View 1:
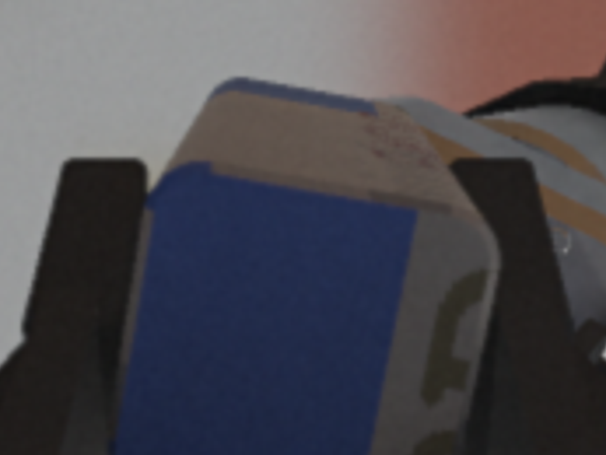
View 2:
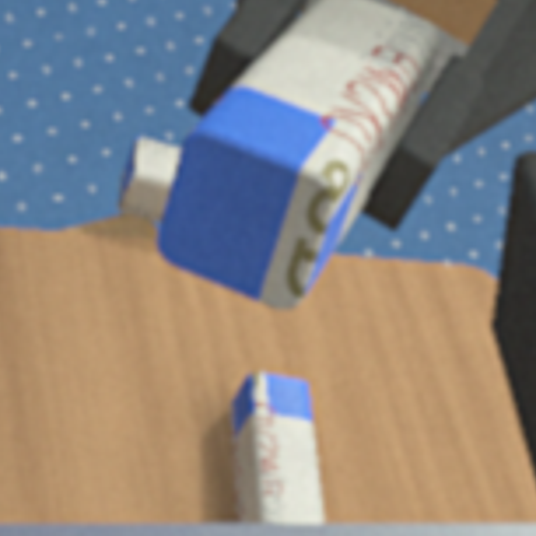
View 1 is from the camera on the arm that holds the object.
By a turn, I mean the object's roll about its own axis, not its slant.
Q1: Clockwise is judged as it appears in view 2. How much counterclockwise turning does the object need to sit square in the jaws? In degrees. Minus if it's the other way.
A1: -10

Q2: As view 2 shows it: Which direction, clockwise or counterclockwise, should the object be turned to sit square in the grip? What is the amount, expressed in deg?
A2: 10° clockwise

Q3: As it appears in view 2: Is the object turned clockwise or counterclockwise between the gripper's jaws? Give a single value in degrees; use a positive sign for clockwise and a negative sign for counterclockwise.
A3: -10

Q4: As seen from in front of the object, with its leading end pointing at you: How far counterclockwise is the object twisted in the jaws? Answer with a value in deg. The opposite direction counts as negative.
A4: 10
